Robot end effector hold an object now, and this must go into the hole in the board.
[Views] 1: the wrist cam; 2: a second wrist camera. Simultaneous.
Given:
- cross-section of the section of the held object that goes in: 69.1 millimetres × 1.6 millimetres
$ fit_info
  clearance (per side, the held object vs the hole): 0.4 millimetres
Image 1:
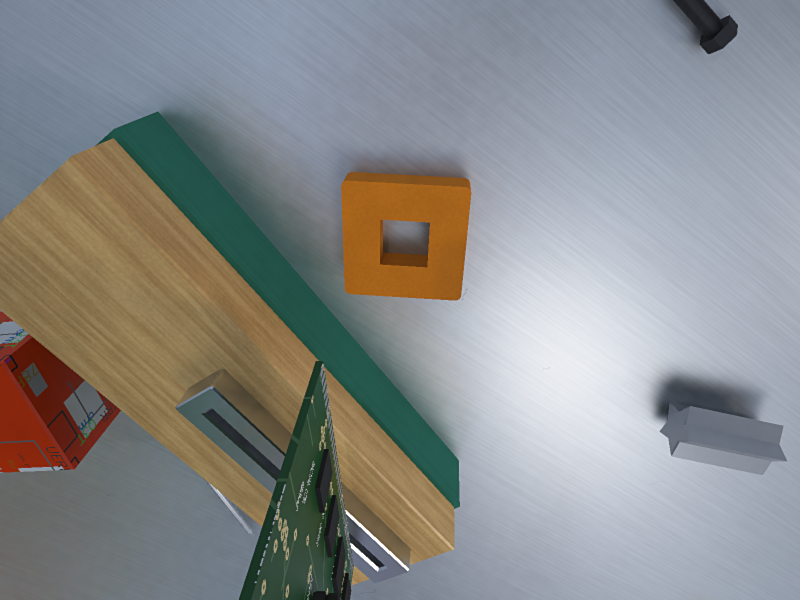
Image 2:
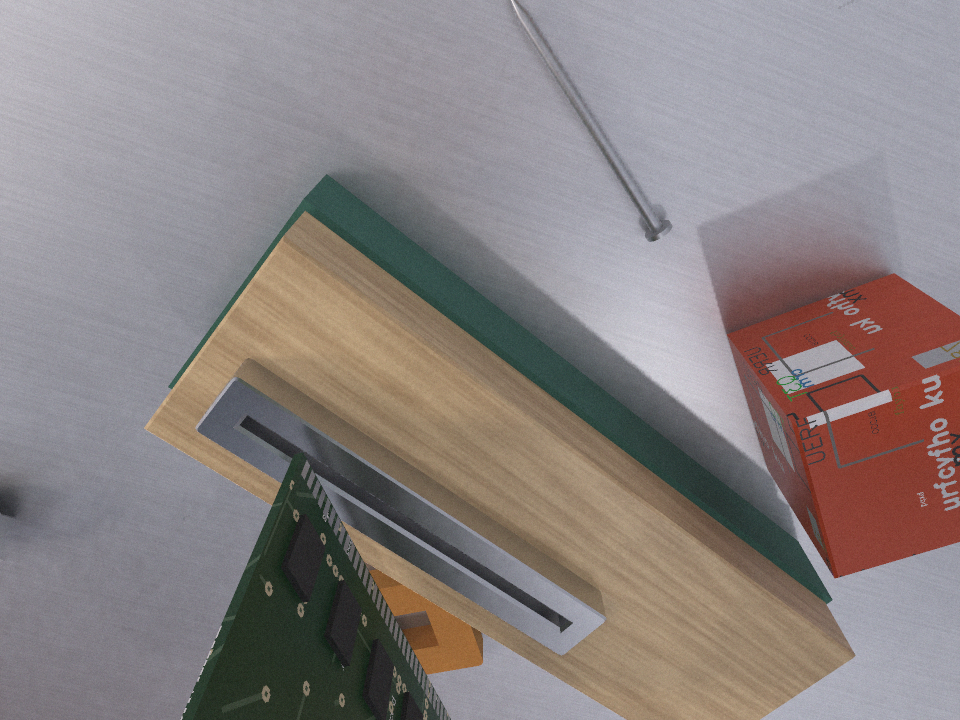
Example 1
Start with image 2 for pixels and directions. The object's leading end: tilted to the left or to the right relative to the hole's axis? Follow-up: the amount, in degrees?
Right, 1°
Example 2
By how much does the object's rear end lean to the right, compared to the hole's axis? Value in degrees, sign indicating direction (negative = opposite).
-1
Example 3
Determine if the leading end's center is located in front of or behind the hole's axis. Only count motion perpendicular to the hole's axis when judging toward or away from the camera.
Behind
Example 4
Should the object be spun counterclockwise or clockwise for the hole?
Counterclockwise
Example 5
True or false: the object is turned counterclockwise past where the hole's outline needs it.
False
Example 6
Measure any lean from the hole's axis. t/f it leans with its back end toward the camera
false
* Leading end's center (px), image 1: [337, 476]
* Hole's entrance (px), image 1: [303, 498]
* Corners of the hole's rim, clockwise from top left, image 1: [206, 416], [213, 412], [383, 566], [377, 568]
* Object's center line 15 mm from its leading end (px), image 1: [327, 529]
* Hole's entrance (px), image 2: [416, 532]
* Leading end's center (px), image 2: [382, 601]
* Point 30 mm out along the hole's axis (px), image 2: [397, 680]
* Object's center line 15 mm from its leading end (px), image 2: [368, 674]
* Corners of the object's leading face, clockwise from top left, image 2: [298, 460], [307, 458], [448, 713], [441, 715]
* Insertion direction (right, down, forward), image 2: [0.00, -0.45, 0.89]
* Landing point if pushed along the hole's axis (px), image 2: [383, 593]
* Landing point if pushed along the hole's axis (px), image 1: [338, 469]
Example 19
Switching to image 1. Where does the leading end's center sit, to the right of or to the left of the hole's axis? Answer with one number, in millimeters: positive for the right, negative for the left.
7
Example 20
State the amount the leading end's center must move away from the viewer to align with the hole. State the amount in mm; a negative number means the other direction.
14
